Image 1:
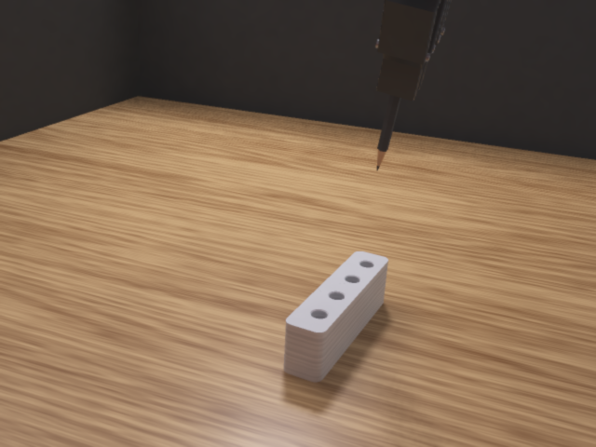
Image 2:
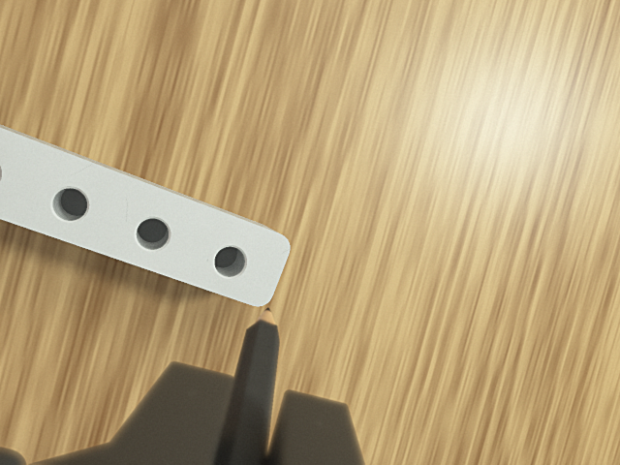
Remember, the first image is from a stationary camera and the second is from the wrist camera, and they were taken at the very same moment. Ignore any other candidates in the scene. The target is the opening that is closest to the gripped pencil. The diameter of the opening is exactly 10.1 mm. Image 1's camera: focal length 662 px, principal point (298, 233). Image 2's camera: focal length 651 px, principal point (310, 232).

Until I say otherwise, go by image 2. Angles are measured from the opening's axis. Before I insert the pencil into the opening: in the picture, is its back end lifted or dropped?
Dropped

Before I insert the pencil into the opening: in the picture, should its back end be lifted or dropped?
Lifted

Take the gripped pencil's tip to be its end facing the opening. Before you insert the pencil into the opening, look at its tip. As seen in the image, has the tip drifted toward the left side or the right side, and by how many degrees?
The right side, 14 degrees
